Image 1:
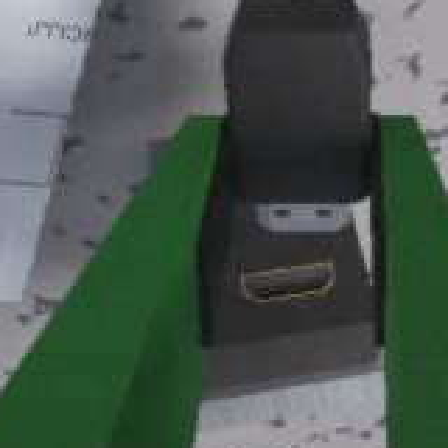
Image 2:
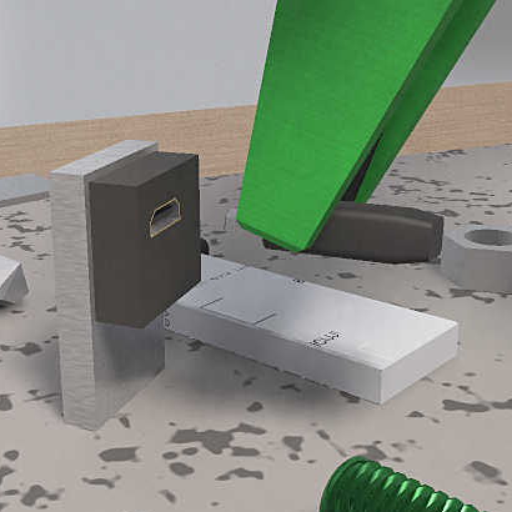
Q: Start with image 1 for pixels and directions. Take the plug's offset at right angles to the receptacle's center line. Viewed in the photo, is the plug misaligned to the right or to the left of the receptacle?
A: Right
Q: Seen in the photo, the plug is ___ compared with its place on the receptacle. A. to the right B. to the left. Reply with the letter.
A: A
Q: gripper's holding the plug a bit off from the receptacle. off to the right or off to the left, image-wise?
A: to the right
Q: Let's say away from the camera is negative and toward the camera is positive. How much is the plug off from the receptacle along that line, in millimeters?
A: +1.8 mm
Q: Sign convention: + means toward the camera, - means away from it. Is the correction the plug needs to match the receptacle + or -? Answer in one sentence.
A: The correction is -.
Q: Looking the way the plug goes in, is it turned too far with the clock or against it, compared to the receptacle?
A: With it
